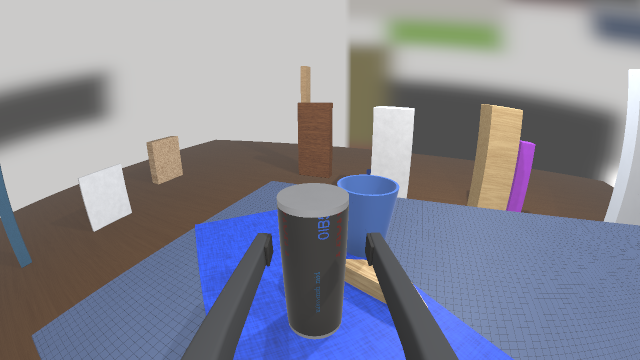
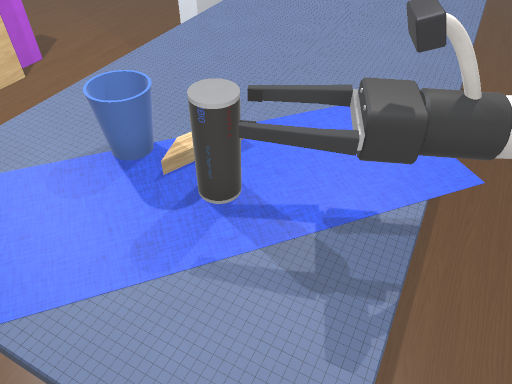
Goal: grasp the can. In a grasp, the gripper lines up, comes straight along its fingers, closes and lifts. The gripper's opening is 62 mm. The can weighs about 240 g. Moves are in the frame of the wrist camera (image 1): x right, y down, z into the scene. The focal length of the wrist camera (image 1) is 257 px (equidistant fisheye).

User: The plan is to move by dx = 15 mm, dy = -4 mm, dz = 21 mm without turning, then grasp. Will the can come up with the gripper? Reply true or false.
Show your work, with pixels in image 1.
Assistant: Open fingertips: (297, 230) and (380, 229)
Their height above the table: 109 mm
Way in: a finger hits the can at (294, 231).
Answer: false

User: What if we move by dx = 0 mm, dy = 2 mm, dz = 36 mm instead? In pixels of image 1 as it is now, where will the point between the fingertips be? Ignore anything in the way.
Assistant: (318, 235)

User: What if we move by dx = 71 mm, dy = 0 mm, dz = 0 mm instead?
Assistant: (420, 240)

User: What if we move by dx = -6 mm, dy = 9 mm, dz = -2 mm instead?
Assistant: (309, 256)

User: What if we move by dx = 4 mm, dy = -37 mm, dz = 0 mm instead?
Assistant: (325, 187)

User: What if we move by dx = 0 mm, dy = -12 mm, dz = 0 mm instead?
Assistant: (319, 225)

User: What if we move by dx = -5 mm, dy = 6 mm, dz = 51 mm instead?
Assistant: (313, 235)

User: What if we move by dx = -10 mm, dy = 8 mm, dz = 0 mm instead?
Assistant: (304, 255)
